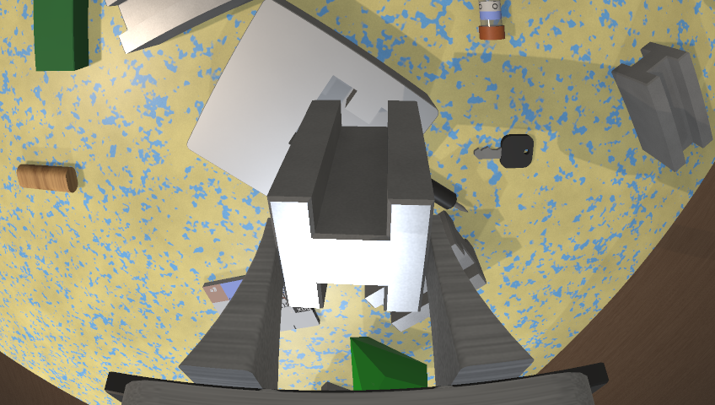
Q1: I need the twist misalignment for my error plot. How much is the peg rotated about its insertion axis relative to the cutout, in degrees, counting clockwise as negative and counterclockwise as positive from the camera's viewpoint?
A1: 35.1°
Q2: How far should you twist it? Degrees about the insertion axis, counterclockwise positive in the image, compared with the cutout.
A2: -35.1
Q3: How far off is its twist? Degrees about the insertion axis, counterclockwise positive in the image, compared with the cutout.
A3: +35.1
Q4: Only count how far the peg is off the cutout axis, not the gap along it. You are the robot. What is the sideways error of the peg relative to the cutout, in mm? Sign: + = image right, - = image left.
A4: +9.7 mm
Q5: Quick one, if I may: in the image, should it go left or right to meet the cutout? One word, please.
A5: left
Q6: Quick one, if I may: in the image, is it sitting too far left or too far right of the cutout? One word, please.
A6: right
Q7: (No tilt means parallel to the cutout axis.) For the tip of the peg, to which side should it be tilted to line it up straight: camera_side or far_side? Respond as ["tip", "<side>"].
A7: ["tip", "far_side"]
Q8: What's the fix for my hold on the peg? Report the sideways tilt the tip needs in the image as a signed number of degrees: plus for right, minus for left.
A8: -2.7°
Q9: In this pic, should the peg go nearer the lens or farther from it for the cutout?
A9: Farther
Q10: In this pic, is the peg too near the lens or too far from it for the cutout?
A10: Too near
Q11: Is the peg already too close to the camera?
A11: Yes
